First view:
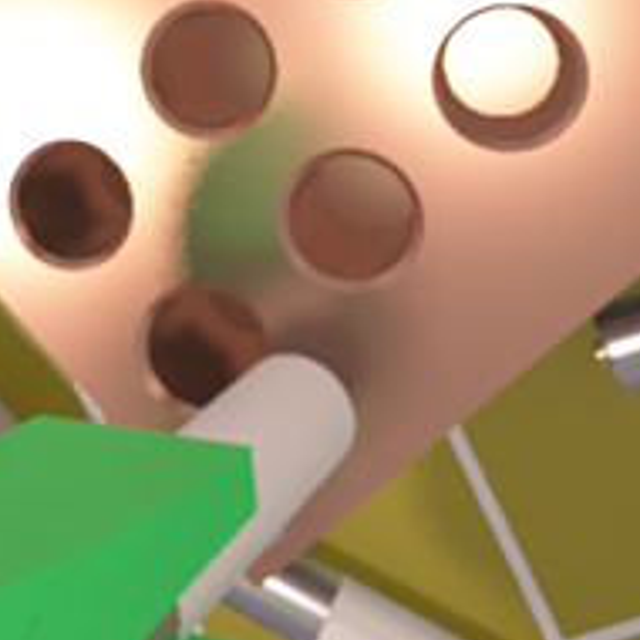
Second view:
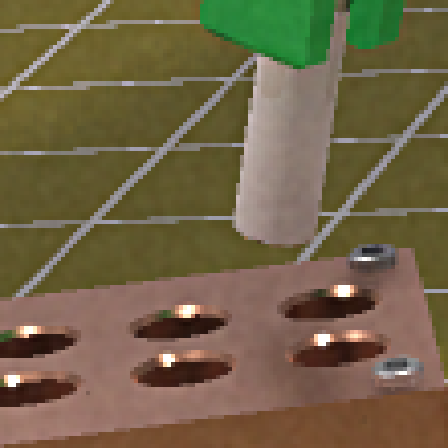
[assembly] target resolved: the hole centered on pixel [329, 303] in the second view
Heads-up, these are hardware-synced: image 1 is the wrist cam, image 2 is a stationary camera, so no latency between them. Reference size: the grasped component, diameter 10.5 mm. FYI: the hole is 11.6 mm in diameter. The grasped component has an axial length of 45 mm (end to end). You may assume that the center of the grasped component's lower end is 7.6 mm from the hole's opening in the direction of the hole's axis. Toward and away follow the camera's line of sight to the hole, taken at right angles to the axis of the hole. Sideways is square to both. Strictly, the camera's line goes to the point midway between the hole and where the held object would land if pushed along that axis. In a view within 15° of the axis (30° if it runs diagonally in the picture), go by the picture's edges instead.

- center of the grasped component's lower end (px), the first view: (298, 411)
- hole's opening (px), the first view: (202, 352)
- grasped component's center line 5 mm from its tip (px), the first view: (275, 434)
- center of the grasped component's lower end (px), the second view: (273, 231)
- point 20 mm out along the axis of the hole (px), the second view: (309, 148)
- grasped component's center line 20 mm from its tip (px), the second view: (296, 82)
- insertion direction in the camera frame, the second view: [0.10, 0.88, 0.46]
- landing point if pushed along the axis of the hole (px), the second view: (281, 289)
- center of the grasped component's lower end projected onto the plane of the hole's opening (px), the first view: (310, 384)
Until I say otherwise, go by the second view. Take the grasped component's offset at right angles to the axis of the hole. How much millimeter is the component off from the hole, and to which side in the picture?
5.8 mm to the left
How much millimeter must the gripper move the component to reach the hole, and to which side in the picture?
5.8 mm to the right
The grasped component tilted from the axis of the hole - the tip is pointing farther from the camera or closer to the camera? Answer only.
farther
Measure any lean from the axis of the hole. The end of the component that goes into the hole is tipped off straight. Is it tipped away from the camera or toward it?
away
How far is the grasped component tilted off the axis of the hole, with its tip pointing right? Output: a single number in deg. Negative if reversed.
-15
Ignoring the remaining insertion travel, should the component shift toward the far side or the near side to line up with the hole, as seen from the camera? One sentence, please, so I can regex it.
It should shift toward the near side.
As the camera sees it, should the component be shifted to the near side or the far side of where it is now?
the near side
